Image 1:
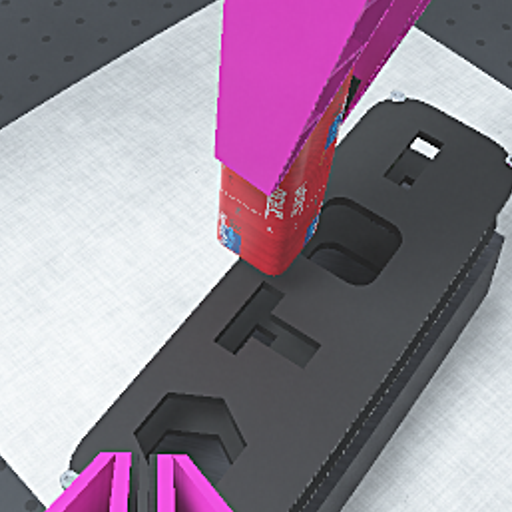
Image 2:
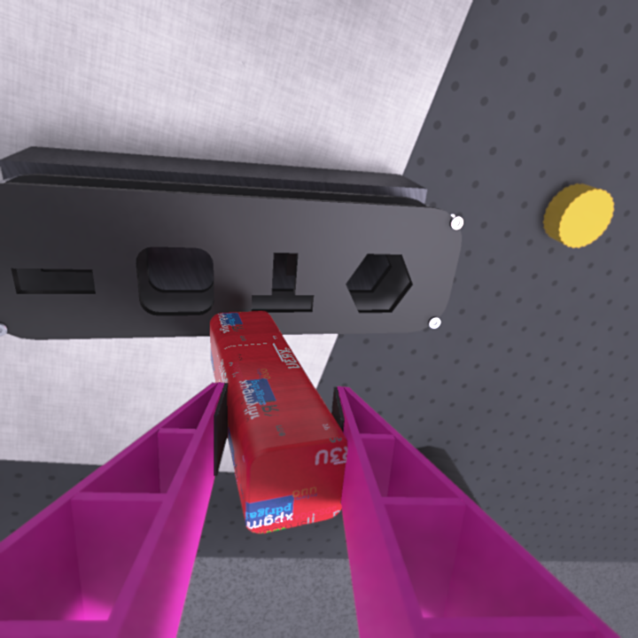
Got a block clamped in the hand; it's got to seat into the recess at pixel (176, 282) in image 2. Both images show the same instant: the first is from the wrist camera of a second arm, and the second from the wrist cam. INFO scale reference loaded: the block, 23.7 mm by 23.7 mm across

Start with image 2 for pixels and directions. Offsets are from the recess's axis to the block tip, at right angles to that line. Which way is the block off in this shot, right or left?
It's off to the right.
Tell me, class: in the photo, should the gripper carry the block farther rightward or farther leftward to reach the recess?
It should carry it farther leftward.
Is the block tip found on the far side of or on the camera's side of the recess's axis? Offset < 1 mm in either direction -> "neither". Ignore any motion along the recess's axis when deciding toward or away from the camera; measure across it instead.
far side
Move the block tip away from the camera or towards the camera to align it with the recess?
towards
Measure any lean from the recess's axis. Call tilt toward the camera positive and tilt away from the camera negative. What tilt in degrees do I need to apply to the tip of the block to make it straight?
+3°
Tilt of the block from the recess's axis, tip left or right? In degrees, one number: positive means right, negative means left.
-6
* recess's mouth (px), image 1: [349, 240]
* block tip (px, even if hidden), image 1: [266, 232]
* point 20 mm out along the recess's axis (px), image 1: [359, 202]
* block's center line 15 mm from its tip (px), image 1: [270, 206]
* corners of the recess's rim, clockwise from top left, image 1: [335, 190], [409, 233], [365, 293], [288, 246]
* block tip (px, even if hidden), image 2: [241, 339]
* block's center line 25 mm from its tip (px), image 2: [253, 370]
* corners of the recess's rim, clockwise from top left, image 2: [134, 246], [213, 248], [214, 315], [140, 316]
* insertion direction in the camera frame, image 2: [-0.22, -0.42, 0.88]
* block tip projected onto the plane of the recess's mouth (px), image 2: [238, 321]
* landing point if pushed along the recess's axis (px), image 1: [261, 263]
